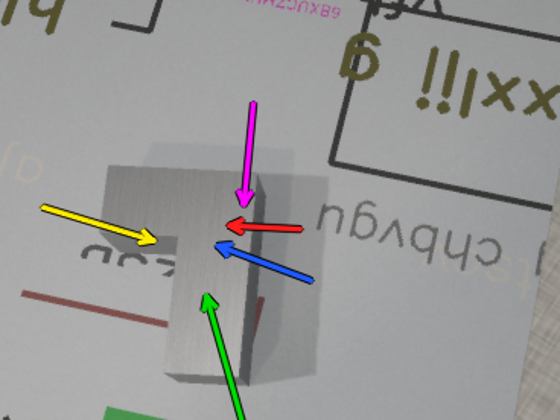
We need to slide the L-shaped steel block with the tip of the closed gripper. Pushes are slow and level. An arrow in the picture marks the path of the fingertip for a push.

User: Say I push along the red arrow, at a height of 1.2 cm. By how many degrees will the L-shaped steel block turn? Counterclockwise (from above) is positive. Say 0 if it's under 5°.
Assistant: 12
